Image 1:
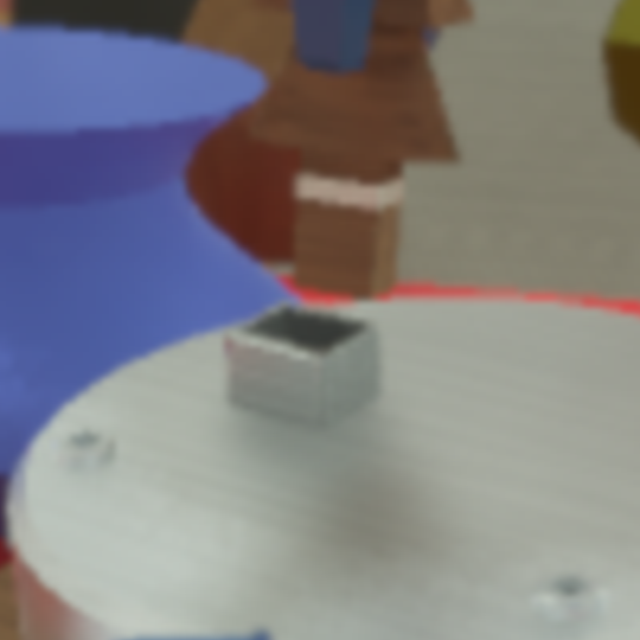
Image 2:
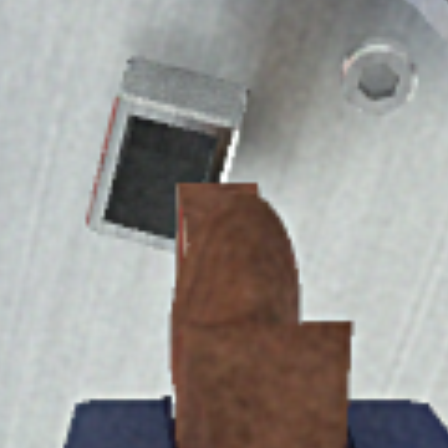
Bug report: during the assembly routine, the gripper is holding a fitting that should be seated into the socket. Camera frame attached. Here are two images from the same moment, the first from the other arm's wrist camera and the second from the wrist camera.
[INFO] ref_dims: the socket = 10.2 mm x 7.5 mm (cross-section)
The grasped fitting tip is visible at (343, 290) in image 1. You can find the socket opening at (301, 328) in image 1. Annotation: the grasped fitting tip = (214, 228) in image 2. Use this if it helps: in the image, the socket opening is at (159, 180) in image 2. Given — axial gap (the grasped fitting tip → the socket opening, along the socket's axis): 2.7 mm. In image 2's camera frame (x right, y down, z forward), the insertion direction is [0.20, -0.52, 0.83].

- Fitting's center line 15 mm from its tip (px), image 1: (353, 146)
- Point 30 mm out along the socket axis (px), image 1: (285, 46)
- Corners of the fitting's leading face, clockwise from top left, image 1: (294, 289), (318, 279), (392, 291), (368, 301)
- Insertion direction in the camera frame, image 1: [0.06, 0.89, 0.45]
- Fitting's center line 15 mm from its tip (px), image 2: (234, 333)
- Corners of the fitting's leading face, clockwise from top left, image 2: (179, 183), (254, 182), (248, 272), (176, 274)
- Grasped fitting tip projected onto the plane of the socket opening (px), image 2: (217, 213)
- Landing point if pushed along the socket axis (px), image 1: (344, 314)
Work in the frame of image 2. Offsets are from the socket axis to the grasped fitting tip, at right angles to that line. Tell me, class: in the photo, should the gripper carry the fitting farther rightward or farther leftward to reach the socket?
It should carry it farther leftward.
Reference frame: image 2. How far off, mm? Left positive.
-5 mm
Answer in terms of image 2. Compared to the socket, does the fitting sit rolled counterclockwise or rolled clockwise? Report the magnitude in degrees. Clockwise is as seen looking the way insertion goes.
12 degrees counterclockwise
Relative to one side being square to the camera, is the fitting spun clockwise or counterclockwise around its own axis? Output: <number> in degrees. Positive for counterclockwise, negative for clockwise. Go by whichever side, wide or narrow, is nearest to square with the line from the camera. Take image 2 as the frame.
-12
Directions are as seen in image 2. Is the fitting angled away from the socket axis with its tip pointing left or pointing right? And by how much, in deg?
11 degrees left
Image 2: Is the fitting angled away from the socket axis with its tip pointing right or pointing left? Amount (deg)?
11 degrees left
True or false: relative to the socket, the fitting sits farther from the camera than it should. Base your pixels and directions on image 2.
True
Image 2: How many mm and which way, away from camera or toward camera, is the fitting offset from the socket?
2 mm away from the camera.
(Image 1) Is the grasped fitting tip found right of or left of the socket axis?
Right
